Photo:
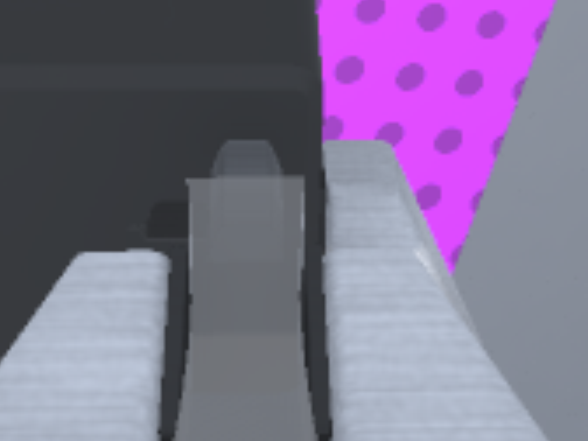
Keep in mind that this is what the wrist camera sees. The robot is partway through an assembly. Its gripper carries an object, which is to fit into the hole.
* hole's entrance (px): [181, 220]
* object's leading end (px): [246, 156]
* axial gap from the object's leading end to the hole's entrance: 1.2 mm
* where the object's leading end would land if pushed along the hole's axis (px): [246, 146]
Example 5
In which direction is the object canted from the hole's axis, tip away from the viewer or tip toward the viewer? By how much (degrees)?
0 degrees
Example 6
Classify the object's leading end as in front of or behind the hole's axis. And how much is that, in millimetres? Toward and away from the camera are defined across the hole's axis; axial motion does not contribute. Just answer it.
7.6 mm in front
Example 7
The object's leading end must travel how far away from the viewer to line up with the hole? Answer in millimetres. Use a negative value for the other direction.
7.6
